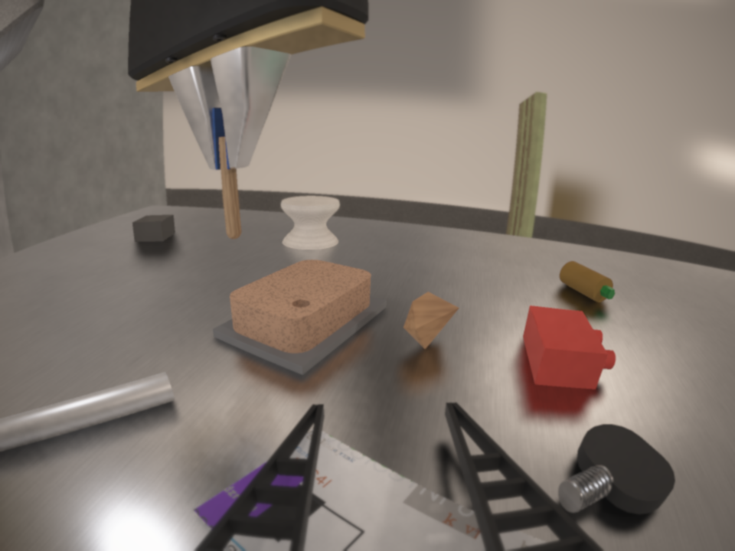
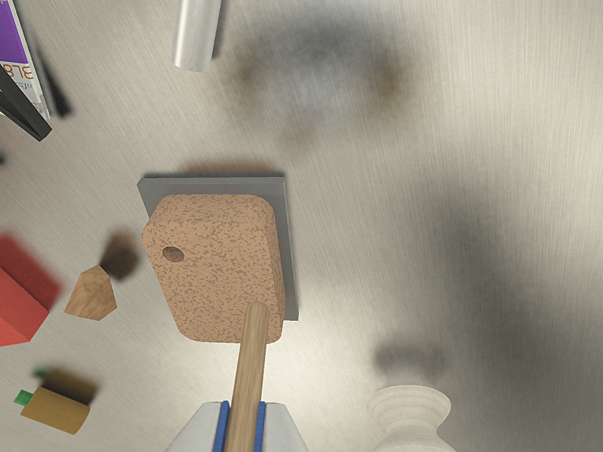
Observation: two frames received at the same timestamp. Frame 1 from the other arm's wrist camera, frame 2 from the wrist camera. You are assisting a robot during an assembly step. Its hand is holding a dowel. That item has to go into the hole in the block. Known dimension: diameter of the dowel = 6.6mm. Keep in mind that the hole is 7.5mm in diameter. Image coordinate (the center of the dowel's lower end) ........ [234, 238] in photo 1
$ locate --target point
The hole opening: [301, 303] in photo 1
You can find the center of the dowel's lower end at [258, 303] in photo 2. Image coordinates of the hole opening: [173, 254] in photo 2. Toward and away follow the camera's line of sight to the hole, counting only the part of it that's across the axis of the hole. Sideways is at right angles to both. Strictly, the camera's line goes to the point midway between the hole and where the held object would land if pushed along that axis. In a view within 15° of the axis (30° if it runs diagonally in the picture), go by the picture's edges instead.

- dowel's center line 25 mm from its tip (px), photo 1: [229, 180]
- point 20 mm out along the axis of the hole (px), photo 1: [299, 256]
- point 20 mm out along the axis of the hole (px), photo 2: [151, 300]
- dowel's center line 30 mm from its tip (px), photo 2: [245, 408]
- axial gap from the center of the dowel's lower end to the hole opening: 23 mm
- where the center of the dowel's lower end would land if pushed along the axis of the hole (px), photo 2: [270, 249]
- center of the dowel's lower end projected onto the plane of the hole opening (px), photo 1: [238, 287]

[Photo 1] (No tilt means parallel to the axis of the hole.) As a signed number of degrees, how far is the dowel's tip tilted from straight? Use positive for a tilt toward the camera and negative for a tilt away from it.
+3°

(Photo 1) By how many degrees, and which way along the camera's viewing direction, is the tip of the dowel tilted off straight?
3° toward the camera

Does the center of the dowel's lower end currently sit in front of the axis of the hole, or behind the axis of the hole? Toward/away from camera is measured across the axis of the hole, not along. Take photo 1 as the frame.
behind

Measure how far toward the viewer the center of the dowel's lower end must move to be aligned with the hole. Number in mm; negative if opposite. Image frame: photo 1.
21

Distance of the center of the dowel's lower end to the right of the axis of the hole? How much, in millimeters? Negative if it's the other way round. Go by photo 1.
-26

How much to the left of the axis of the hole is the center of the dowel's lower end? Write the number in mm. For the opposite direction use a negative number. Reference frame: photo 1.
26

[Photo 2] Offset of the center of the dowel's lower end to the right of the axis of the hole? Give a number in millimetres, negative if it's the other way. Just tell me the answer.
29

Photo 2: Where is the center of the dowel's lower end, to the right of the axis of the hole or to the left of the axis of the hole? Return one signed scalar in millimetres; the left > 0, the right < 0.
-29
